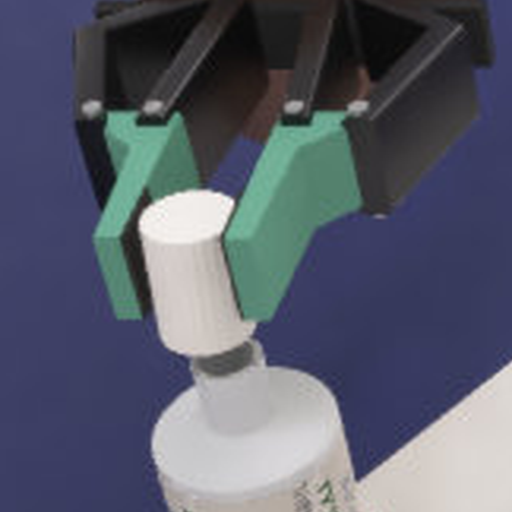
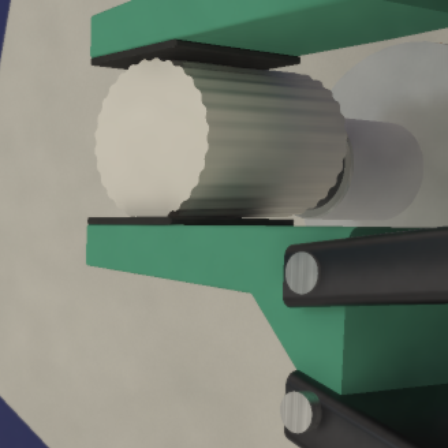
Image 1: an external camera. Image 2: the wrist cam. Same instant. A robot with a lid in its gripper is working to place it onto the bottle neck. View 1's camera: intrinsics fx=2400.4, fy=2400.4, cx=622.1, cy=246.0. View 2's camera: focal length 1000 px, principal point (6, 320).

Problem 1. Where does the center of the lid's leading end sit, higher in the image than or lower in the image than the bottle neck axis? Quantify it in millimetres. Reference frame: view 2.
3 mm higher
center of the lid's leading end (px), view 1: (208, 327)
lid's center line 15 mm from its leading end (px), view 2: (219, 143)
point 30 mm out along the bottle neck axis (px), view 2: (165, 158)
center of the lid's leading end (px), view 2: (285, 145)

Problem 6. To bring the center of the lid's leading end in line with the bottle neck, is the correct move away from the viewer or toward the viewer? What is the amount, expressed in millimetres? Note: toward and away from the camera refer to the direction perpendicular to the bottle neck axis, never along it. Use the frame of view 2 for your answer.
1 mm away

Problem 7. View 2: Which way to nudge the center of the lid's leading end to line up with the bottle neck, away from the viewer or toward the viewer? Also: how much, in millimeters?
1 mm away

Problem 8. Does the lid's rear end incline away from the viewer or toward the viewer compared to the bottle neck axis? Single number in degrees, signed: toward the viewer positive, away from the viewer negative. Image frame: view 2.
+5

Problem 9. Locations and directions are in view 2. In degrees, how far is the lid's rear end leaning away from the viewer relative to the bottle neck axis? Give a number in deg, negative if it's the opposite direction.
-5
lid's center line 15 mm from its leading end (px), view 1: (198, 272)
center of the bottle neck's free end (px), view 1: (226, 356)
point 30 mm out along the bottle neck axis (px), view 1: (198, 252)
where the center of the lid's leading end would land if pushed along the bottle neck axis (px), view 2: (318, 148)
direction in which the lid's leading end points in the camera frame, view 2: [0.80, -0.08, 0.59]
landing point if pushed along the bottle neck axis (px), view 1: (215, 352)
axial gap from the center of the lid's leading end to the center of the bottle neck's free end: 7 mm
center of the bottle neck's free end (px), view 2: (310, 167)

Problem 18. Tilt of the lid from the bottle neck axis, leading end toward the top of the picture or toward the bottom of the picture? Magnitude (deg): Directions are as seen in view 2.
1° up

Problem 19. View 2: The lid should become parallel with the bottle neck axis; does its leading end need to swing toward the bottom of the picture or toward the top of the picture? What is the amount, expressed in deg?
1° down

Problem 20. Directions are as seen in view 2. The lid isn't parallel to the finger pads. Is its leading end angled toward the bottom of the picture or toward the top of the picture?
up

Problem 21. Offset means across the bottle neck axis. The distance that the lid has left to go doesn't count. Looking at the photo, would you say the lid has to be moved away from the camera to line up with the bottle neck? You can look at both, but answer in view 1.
No

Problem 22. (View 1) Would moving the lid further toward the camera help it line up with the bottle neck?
Yes

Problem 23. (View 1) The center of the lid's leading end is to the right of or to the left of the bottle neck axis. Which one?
left

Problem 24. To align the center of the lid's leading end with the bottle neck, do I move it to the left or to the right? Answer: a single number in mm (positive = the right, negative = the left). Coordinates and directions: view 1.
+2
